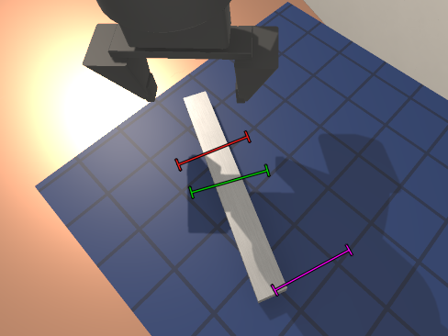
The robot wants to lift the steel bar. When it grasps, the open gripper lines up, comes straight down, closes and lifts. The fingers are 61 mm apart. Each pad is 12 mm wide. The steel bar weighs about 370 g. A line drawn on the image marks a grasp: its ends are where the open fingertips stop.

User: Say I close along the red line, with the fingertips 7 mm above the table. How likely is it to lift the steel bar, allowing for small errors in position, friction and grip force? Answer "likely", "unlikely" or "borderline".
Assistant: likely
